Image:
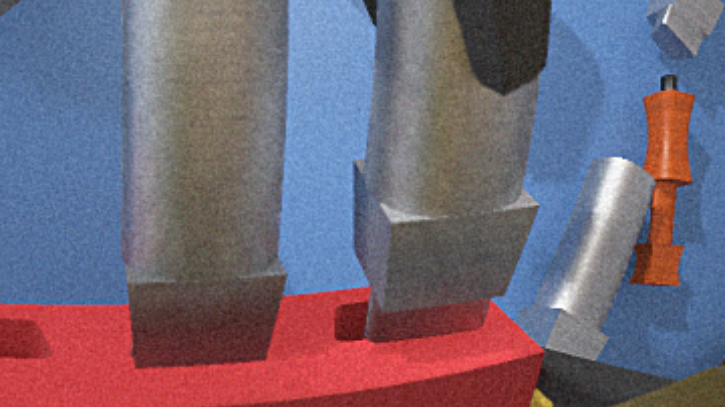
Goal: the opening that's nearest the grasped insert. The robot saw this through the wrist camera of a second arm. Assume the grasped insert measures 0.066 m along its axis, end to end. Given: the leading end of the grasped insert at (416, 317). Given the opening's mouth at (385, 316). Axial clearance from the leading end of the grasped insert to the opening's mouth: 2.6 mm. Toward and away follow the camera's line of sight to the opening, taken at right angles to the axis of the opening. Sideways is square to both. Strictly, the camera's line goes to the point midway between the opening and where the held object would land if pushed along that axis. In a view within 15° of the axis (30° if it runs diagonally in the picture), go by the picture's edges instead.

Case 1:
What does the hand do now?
Tilt the grasped insert's tail end 2° left and 6° farther from the camera, pivoting on its tip. Turn it 4° counterclockwise, as seen from its tail end. Move the grasped insert 4.6 mm left and 4.1 mm farther from the camera. Then guide it straight in.
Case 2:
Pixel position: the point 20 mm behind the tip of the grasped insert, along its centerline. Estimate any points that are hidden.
(441, 191)
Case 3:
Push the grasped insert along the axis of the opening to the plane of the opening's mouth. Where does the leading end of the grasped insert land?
(414, 333)
